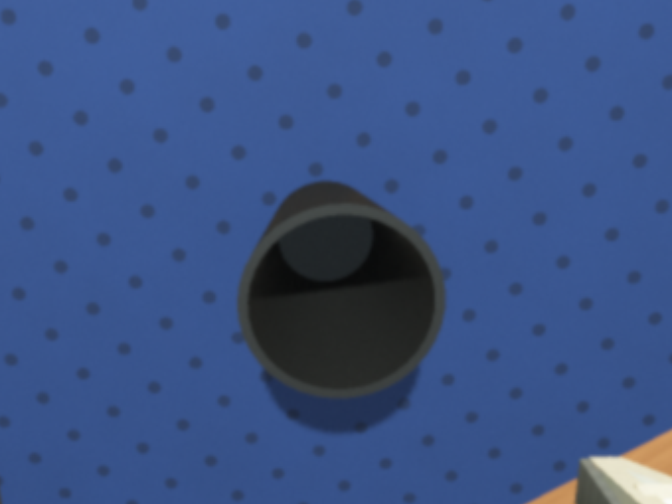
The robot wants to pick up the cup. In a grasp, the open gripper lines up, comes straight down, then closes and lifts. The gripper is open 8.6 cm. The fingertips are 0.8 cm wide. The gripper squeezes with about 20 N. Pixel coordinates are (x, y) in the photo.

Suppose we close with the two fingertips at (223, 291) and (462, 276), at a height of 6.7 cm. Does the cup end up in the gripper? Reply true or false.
true
